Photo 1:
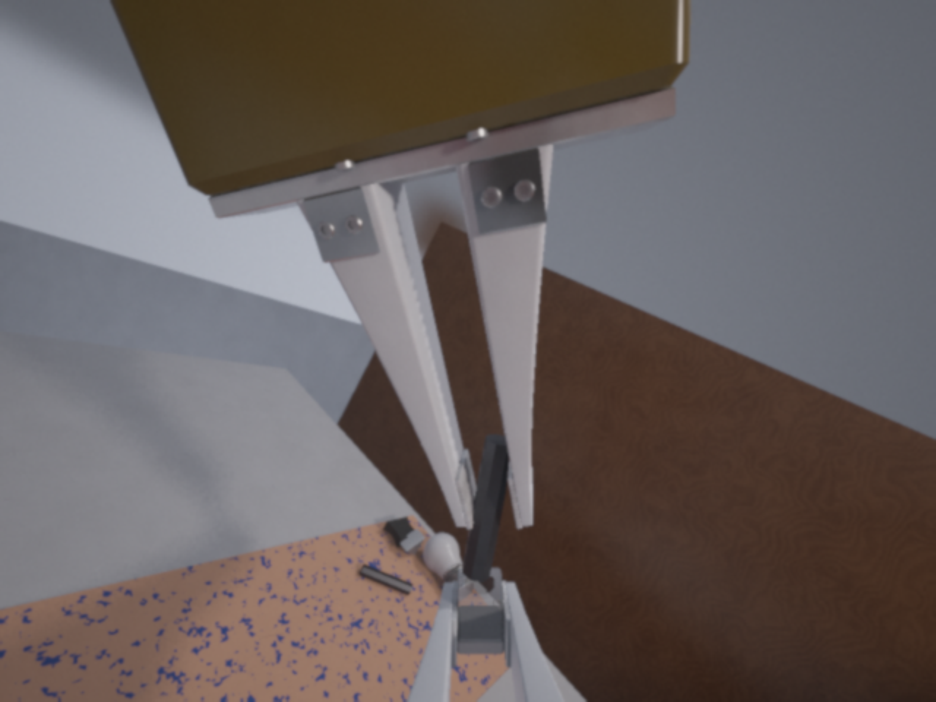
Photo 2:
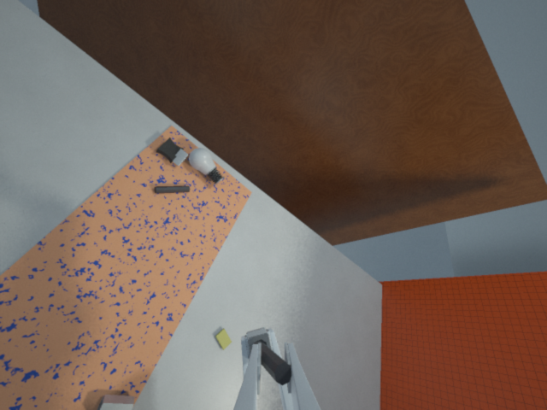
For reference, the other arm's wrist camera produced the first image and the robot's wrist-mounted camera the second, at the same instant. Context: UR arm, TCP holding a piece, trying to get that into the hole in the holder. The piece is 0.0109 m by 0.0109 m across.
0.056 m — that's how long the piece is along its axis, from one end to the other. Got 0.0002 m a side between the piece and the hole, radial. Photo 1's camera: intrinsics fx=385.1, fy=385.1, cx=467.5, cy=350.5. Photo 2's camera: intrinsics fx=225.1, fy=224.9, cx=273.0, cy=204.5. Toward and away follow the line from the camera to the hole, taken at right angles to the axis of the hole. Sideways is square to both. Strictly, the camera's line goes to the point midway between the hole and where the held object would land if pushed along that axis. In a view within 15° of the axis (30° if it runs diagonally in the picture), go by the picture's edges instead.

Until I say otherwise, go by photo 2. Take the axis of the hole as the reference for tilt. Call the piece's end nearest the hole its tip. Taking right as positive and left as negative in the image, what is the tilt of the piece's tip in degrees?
-9°

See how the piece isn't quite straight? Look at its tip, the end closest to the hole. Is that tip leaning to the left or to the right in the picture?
Left

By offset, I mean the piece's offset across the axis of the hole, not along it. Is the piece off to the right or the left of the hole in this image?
The left

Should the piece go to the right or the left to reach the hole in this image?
The right
